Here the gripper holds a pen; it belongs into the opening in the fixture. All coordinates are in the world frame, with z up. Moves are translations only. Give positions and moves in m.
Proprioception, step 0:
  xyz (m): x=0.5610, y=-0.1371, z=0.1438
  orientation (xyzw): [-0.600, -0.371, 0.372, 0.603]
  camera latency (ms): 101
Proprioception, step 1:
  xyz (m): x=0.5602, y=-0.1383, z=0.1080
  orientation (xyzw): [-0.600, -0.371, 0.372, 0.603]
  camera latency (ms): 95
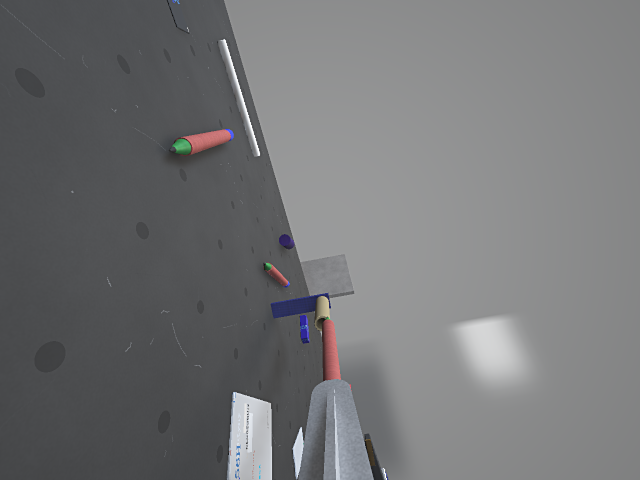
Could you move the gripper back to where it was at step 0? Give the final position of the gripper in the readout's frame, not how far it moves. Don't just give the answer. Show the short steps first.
Now at x=0.5602, y=-0.1383, z=0.1080
Move by x=0.0008, y=0.0012, z=0.0358
x: 0.5602 + 0.0008 = 0.5610
y: -0.1383 + 0.0012 = -0.1371
z: 0.1080 + 0.0358 = 0.1438
=> x=0.5610, y=-0.1371, z=0.1438
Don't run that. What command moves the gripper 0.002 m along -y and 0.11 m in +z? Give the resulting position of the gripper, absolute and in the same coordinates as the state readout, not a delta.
x=0.5602, y=-0.1403, z=0.2180
